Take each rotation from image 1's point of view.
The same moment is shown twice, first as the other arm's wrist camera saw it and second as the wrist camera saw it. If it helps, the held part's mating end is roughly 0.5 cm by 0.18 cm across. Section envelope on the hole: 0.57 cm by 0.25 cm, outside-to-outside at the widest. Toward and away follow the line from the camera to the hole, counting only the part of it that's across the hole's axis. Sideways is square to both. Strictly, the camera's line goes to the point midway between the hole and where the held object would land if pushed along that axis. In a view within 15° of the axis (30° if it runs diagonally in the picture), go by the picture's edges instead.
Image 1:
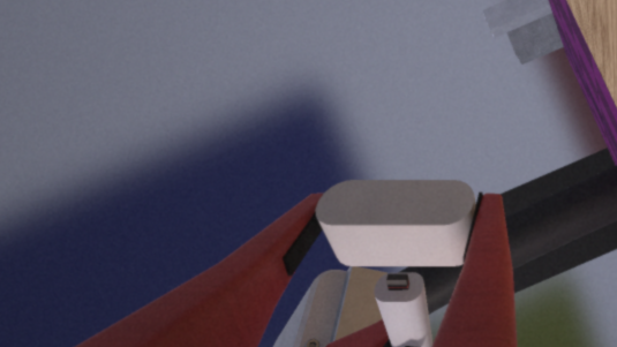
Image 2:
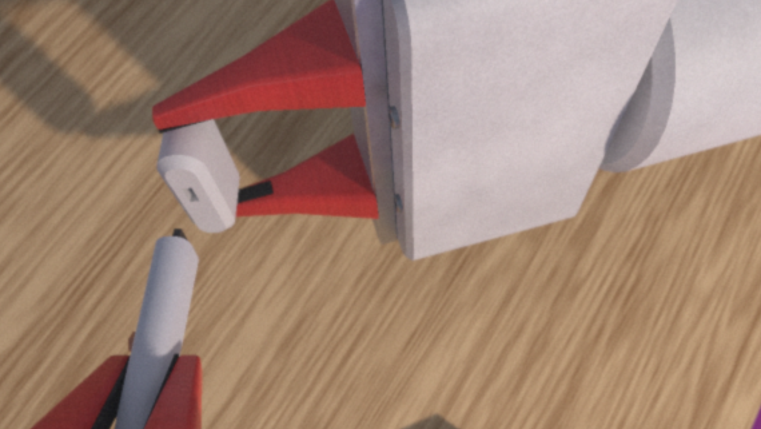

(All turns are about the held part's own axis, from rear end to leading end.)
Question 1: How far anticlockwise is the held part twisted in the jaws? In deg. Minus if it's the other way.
-5
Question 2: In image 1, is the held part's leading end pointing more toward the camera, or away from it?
Toward
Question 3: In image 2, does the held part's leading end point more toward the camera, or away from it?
Away
